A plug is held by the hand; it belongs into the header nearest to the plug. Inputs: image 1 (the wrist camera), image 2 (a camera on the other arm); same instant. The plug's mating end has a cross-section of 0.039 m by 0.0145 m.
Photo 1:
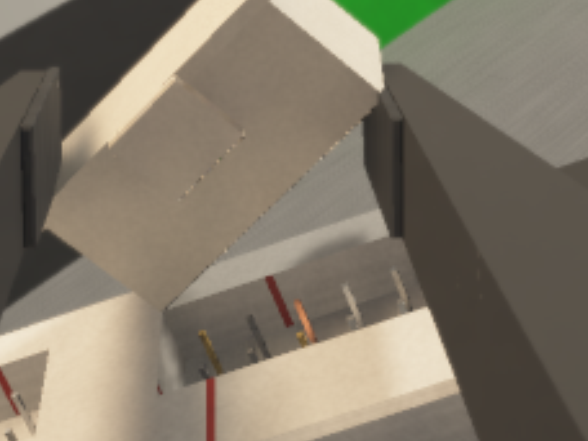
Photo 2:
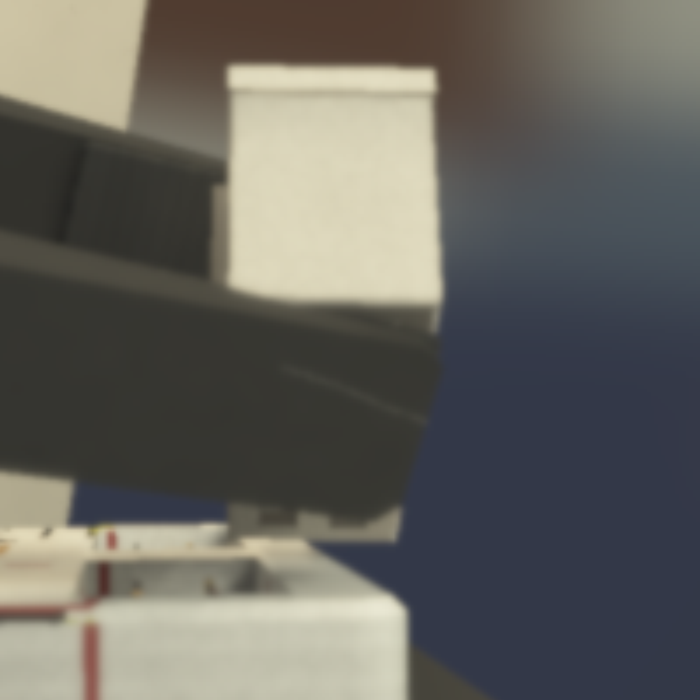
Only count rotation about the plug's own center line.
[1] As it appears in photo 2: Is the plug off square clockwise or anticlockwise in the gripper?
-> anticlockwise
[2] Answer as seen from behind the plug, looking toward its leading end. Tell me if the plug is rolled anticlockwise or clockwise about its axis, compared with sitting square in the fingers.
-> clockwise
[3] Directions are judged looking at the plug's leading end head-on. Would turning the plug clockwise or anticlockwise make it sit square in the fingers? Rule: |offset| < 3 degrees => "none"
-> clockwise
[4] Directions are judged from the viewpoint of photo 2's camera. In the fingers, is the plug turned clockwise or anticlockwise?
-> anticlockwise
